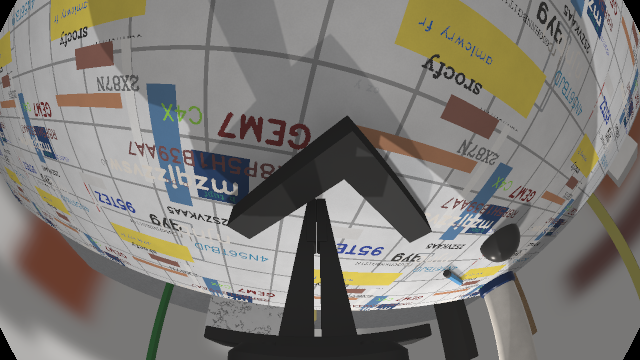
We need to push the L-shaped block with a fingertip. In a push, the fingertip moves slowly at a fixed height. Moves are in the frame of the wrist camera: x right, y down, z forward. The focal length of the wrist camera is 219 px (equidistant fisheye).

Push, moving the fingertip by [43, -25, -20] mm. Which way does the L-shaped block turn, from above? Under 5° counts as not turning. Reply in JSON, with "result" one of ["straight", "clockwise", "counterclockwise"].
{"result": "straight"}
